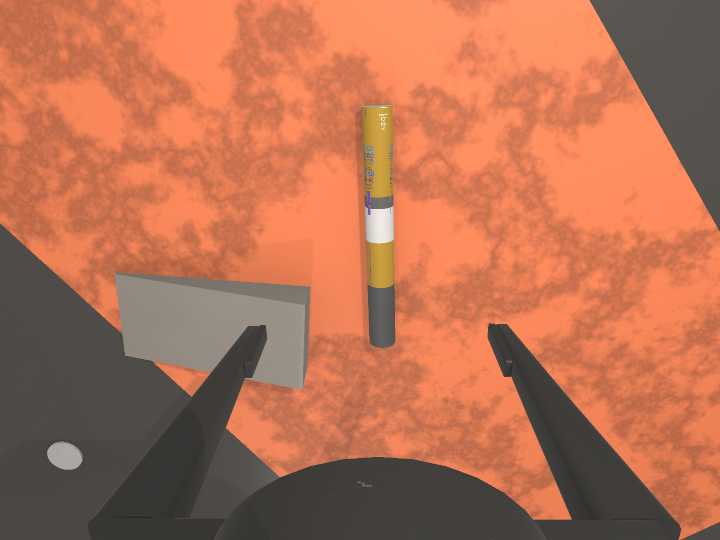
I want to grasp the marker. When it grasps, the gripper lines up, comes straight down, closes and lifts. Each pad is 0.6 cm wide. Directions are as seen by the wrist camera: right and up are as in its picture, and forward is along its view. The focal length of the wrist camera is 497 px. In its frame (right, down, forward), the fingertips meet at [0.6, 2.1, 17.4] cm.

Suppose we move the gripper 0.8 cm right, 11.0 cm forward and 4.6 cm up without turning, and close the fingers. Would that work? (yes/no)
yes

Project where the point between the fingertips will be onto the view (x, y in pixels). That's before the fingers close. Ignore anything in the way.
[384, 226]

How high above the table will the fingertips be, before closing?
0.7 cm
